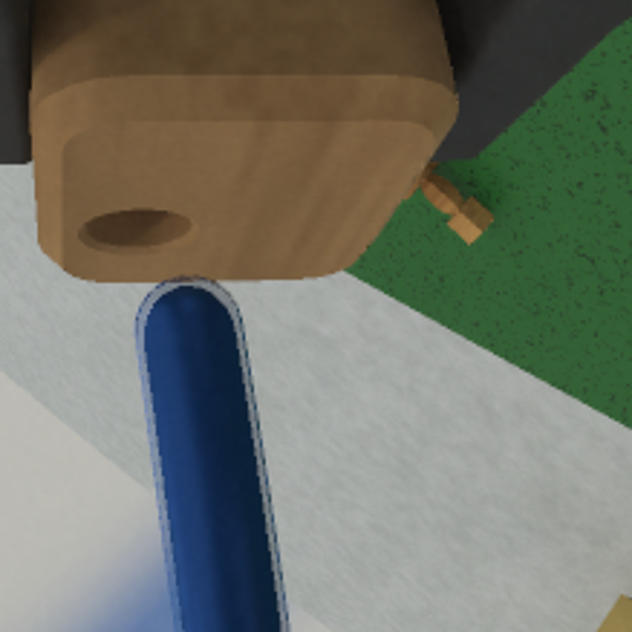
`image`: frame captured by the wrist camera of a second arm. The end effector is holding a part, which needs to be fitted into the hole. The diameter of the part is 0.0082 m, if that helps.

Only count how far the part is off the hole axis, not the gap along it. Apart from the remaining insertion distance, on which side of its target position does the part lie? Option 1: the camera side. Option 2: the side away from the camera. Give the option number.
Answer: 1

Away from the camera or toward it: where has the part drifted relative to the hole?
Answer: Toward it

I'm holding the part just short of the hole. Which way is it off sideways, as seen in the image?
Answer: Right.

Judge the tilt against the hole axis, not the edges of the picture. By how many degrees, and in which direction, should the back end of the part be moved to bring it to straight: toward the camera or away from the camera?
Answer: 5°, toward the camera

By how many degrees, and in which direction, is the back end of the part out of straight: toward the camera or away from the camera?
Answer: 5°, away from the camera

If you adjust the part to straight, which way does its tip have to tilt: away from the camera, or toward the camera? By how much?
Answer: Away from the camera, 5 degrees

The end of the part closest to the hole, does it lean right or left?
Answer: It leans left.

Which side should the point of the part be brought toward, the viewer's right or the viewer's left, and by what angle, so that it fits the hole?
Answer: The viewer's right, 6°
